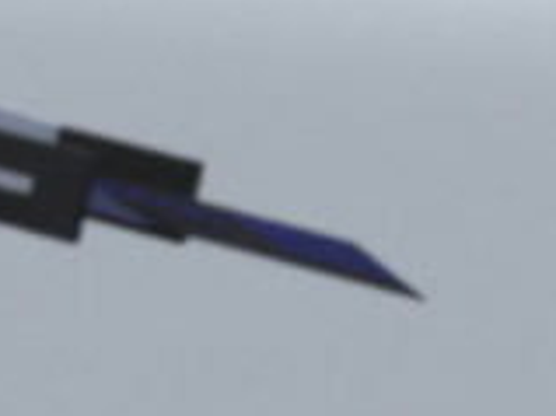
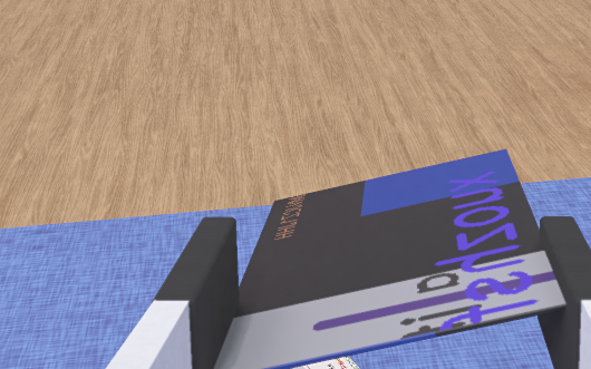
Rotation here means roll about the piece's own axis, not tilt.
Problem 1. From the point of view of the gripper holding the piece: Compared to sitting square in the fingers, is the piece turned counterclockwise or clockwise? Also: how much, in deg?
counterclockwise, 13°
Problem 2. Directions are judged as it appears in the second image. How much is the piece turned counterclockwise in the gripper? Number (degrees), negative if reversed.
13
